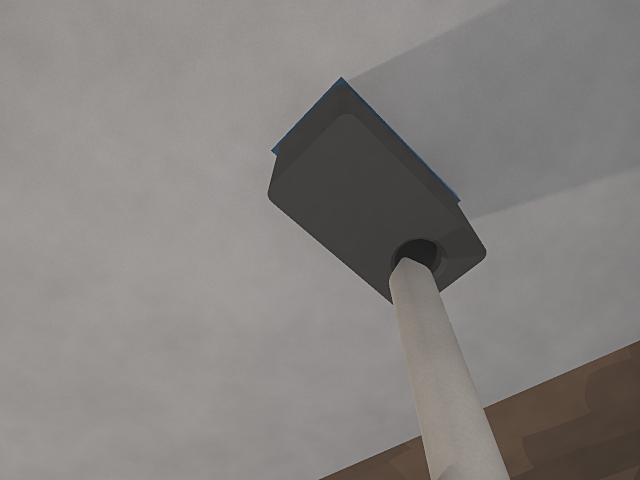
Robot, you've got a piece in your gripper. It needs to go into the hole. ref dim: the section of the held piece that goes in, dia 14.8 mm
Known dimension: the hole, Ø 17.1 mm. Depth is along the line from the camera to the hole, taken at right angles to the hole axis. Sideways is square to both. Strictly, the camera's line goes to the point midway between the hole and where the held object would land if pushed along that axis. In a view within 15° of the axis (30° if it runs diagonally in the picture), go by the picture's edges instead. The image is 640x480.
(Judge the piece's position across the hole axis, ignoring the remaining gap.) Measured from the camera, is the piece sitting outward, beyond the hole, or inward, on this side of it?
Inward

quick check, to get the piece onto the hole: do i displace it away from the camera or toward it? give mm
away from the camera, 2.0 mm

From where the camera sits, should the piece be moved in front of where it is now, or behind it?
behind

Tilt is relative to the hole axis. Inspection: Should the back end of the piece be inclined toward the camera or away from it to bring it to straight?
The back end should be inclined 2° away from the camera.

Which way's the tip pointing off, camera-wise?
Away from the camera.

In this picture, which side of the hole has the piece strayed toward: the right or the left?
It has strayed toward the left.

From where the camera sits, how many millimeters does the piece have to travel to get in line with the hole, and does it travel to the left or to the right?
4.6 mm, to the right
